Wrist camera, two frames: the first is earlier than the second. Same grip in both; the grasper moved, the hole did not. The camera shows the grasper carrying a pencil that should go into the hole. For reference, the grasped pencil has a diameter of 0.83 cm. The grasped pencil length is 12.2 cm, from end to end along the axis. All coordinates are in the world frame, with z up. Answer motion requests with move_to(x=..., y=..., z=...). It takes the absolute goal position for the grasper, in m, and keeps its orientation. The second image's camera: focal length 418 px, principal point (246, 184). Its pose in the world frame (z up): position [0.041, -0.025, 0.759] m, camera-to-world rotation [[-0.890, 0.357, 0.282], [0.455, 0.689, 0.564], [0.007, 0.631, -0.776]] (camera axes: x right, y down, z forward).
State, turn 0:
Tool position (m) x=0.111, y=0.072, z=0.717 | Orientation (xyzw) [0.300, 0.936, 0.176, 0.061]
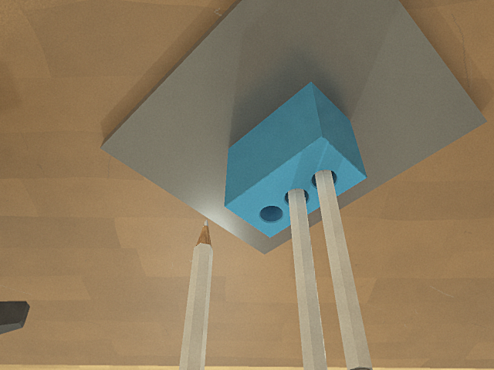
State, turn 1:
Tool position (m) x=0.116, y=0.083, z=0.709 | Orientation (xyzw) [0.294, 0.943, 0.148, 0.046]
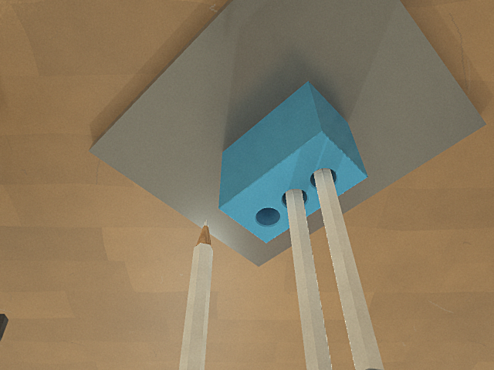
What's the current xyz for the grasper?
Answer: x=0.116, y=0.083, z=0.709
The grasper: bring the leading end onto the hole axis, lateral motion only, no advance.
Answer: move_to(x=0.091, y=0.095, z=0.709)
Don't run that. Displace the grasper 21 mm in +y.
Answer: move_to(x=0.116, y=0.104, z=0.709)
